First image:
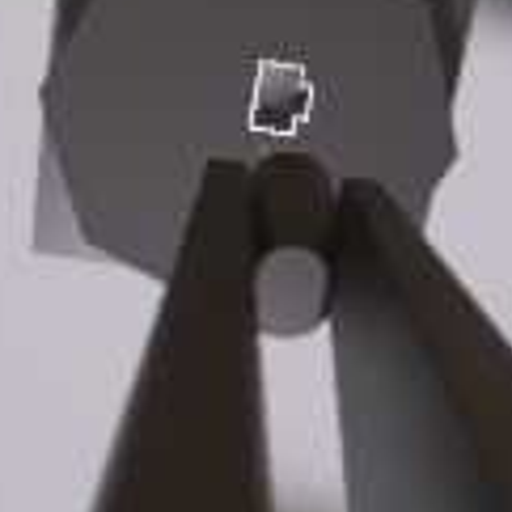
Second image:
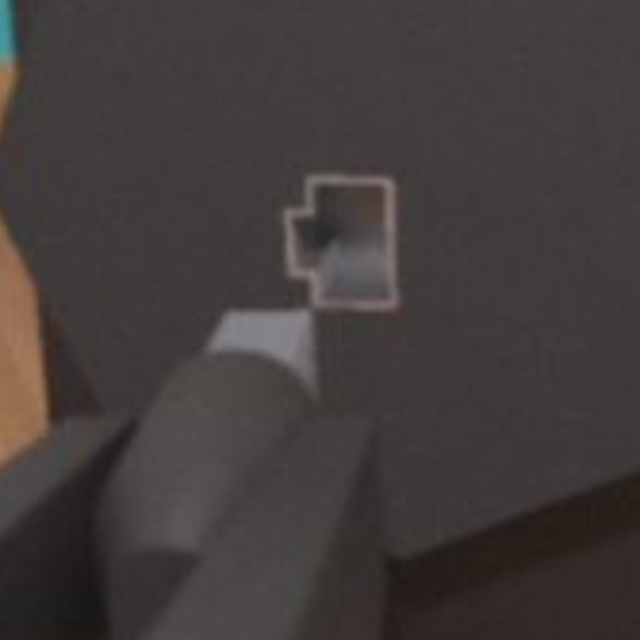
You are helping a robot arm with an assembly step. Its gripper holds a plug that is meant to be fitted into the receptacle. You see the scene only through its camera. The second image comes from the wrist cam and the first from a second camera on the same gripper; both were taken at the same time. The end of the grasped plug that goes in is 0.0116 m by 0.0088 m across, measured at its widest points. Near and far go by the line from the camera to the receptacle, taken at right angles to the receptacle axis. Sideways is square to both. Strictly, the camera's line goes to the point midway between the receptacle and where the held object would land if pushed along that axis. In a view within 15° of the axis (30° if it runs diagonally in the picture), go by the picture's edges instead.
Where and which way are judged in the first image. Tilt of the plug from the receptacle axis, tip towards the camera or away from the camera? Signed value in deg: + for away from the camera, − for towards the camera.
3

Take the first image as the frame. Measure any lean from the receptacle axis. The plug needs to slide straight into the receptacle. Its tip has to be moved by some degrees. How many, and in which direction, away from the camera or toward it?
3 degrees, toward the camera.

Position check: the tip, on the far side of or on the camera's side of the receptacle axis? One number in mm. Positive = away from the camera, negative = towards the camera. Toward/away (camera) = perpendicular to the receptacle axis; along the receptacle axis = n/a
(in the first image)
0

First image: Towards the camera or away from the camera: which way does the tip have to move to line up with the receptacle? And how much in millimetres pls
0 mm
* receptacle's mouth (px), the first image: (276, 98)
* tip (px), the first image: (283, 178)
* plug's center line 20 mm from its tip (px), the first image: (285, 226)
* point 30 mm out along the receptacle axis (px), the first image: (282, 149)
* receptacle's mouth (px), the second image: (351, 243)
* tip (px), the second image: (274, 379)
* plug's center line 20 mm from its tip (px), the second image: (230, 483)
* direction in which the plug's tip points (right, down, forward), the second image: [-0.03, -0.34, 0.94]
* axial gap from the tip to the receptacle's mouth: 43 mm
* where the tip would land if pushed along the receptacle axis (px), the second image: (353, 240)
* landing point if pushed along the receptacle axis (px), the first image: (275, 99)
